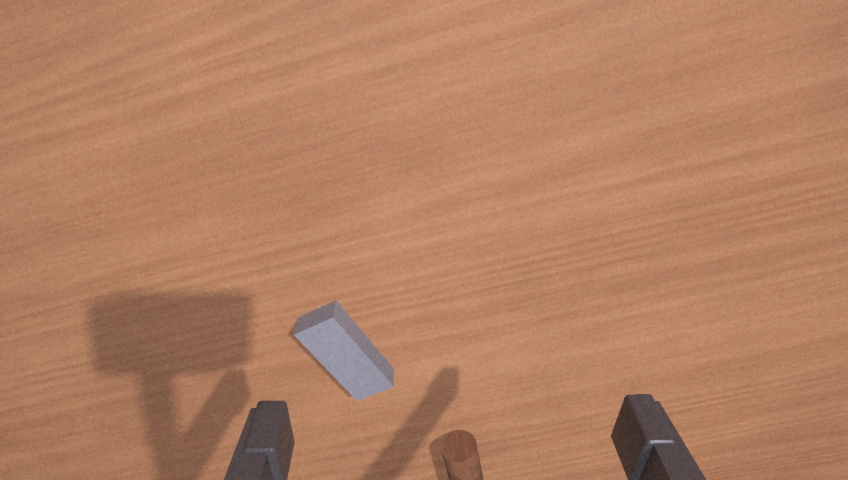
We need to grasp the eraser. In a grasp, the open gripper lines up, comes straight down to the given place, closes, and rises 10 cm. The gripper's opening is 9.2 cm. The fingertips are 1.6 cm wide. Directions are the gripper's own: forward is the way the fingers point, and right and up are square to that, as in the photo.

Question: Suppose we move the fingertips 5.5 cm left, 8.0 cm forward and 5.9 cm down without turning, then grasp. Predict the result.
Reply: It's held firmly, and lifts cleanly.

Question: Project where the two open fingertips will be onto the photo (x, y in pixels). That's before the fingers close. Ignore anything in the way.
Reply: (221, 358) and (416, 356)

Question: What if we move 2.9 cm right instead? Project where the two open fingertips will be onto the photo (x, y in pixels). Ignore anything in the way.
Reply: (395, 419) and (716, 413)

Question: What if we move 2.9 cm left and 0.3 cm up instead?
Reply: (181, 415) and (516, 409)

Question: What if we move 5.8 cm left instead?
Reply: (79, 425) and (415, 419)
